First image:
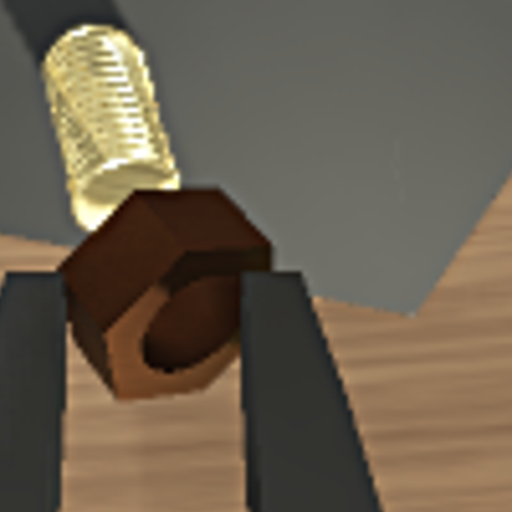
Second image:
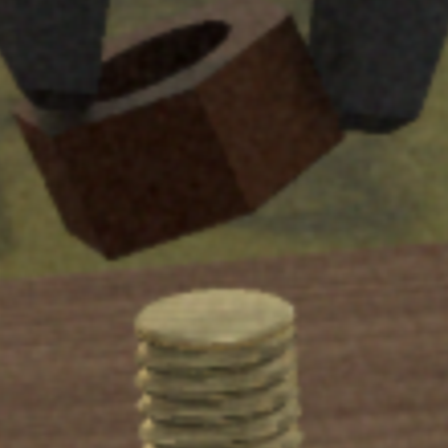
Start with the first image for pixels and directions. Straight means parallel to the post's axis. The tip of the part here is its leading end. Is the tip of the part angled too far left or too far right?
Too far left

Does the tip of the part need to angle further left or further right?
Further right

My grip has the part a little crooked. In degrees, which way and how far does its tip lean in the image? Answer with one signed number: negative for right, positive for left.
19°

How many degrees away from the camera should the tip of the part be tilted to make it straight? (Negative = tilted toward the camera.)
6°
